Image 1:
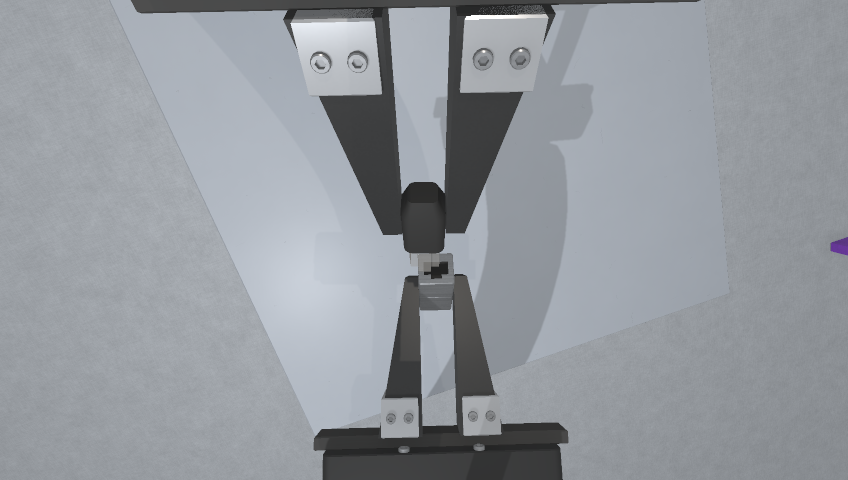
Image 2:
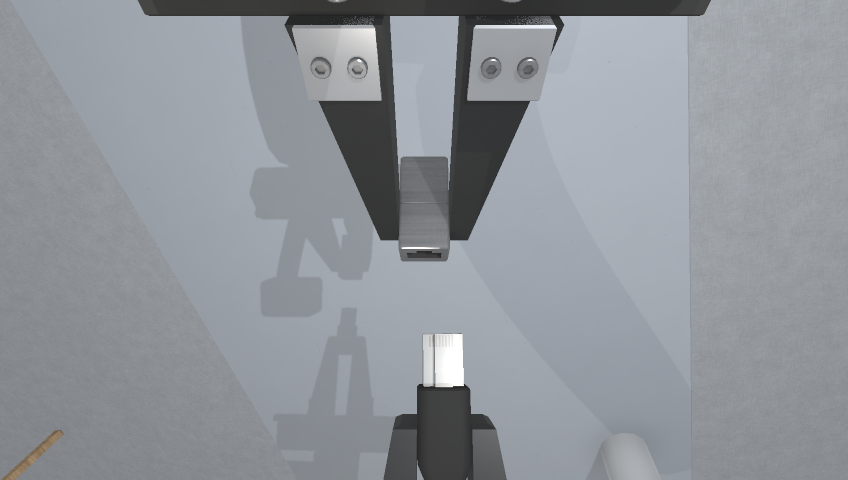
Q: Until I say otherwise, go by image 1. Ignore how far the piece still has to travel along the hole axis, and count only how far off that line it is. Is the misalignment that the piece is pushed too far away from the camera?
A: No
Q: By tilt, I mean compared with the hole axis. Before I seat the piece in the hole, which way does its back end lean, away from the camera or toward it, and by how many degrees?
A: Away from the camera, by 4 degrees.
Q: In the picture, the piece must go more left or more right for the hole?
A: More right
